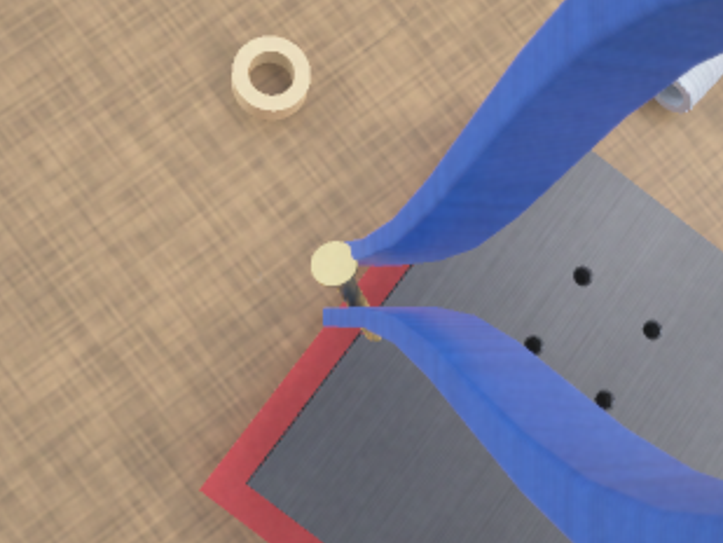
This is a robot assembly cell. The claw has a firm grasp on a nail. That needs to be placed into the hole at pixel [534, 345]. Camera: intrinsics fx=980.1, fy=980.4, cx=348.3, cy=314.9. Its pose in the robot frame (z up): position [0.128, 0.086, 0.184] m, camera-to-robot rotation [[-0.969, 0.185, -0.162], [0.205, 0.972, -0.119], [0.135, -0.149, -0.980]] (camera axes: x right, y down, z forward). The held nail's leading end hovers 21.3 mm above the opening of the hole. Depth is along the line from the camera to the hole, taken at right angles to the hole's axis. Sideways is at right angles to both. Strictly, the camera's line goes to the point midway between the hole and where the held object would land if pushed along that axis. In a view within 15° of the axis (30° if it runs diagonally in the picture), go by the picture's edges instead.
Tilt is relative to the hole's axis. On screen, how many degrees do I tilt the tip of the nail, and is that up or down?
17°, up

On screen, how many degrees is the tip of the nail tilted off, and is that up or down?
17°, down

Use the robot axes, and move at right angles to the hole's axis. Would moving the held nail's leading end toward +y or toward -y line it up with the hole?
+y

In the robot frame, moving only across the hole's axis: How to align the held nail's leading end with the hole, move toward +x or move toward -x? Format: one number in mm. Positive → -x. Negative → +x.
37.8

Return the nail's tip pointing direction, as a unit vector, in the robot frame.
[-0.28, 0.24, -0.93]

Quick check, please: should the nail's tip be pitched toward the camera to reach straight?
Yes

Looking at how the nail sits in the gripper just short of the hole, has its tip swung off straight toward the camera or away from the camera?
Its tip has swung 13° away from the camera.

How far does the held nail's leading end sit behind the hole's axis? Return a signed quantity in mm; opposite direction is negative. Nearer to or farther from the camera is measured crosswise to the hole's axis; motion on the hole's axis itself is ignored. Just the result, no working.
-35.2
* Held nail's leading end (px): [378, 340]
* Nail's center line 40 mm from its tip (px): [334, 264]
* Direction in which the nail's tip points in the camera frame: [0.20, 0.32, 0.93]
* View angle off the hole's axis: 20°
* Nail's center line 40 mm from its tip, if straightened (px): [421, 307]
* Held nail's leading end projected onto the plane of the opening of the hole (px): [361, 352]
